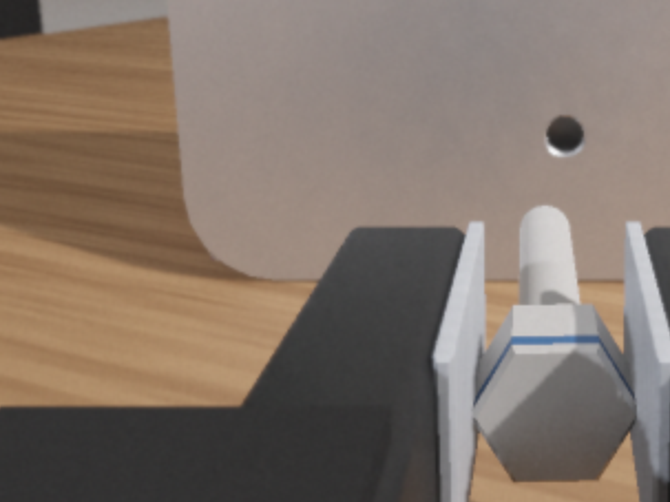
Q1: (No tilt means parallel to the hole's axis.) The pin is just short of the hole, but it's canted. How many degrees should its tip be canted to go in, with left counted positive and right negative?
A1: -2°

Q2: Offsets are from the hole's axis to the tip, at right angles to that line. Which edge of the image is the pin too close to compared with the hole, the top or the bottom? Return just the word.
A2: bottom

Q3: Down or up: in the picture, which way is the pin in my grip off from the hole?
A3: down

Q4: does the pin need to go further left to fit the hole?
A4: no

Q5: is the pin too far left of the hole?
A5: yes

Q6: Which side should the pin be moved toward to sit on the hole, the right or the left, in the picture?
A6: right
